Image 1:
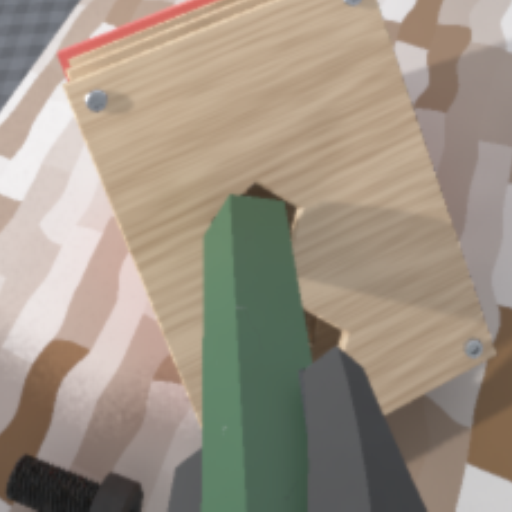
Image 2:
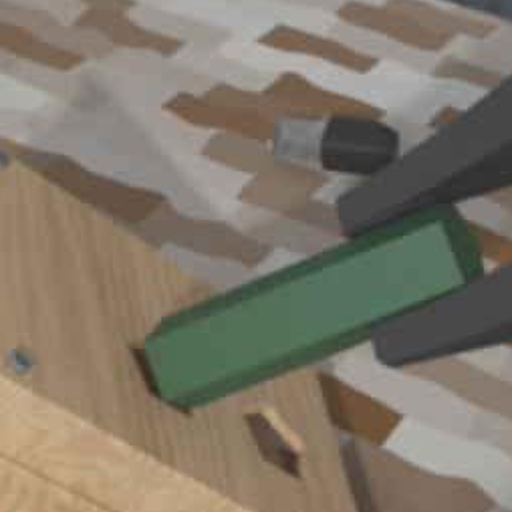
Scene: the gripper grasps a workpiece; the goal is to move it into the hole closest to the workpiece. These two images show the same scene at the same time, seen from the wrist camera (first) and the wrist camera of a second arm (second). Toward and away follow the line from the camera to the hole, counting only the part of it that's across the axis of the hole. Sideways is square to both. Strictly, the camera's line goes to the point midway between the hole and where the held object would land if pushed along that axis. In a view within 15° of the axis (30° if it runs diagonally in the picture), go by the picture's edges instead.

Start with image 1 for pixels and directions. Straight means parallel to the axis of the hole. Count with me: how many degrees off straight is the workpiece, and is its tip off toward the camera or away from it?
9.5 degrees, toward the camera.
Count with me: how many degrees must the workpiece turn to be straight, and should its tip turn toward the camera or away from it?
9.5 degrees, away from the camera.
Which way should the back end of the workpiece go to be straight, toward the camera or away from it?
Toward the camera, by 9.5°.
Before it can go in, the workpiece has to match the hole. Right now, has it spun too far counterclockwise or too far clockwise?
counterclockwise
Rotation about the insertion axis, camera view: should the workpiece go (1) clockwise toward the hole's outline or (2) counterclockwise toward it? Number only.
1
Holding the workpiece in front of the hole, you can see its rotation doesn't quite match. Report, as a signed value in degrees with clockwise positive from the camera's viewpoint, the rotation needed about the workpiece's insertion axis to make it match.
+24.6 degrees
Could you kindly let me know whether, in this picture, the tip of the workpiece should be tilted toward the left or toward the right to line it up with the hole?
The tip should be tilted toward the left.
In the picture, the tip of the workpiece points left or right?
right
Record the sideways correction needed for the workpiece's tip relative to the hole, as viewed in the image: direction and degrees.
Left, 14.2°
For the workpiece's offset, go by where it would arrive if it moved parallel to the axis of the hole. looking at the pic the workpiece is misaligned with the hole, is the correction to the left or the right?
to the right
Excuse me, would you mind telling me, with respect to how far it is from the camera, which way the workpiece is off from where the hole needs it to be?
Too near the camera
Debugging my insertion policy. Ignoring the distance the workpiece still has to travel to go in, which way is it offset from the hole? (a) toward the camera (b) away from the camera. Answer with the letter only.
a
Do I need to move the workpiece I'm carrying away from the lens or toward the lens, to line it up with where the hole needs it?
I need to move it away from the lens.
